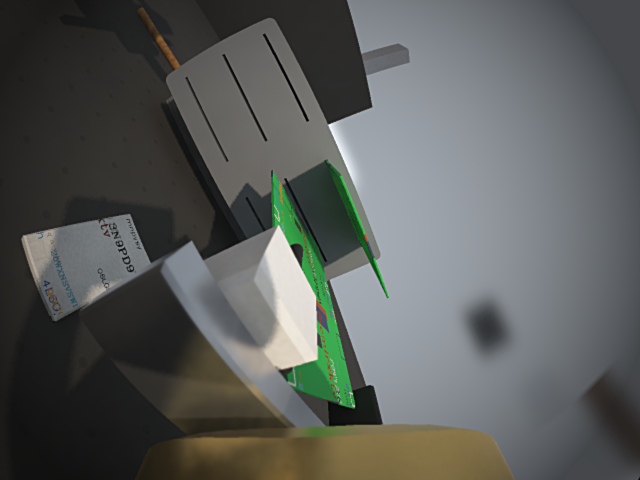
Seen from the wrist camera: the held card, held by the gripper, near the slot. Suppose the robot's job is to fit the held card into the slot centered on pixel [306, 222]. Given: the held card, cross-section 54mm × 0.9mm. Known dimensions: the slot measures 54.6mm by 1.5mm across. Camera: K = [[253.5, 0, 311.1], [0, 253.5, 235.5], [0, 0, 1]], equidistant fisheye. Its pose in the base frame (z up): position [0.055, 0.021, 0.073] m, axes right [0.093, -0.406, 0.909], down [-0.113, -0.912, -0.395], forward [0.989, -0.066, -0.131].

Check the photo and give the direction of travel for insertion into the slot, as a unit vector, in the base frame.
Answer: [0.95, 0.30, 0.00]

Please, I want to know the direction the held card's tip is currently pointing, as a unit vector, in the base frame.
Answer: [0.79, 0.61, 0.03]

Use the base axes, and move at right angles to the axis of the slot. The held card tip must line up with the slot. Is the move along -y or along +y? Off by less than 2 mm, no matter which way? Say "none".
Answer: -y
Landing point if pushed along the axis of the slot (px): x=298, y=206
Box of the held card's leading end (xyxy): [272, 172, 318, 246]
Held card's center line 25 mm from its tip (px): x=304, y=249
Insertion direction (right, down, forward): [-0.03, -0.38, 0.92]

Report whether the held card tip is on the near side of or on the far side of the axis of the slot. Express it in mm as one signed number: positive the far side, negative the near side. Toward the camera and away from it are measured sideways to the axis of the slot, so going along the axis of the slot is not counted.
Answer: -10

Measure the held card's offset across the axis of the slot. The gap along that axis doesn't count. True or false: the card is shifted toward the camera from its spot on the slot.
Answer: True
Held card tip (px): x=297, y=213
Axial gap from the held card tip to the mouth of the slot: 14 mm

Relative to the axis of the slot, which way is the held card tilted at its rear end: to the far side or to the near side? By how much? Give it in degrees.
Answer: 19° to the far side

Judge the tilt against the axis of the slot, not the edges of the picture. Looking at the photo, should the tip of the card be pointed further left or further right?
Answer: It should be pointed further right.

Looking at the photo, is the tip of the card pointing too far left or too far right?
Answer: It's pointing too far left.
